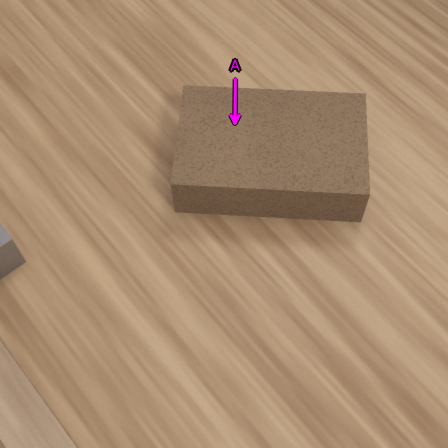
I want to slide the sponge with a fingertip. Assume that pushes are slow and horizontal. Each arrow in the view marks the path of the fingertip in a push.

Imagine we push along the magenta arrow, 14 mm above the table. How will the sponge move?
It slides, and turns counterclockwise by about 15° (seen from above).
